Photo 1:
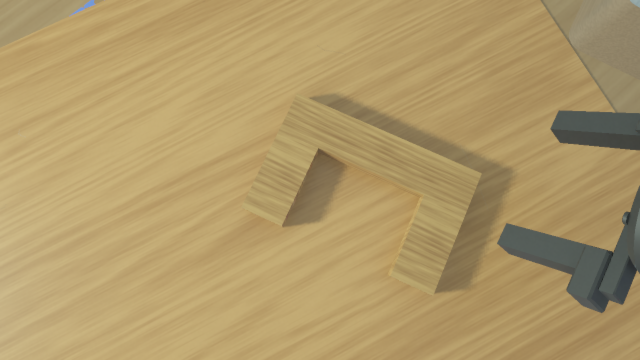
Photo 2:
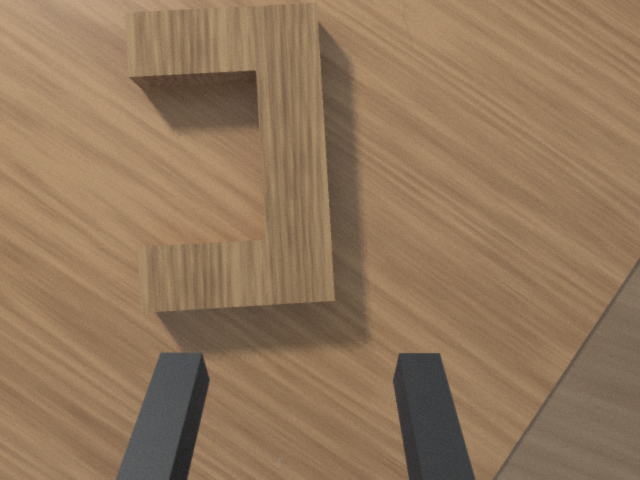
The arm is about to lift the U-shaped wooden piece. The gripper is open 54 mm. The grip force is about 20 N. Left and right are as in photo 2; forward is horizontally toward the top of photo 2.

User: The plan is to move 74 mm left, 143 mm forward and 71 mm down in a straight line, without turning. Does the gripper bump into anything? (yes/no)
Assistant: yes
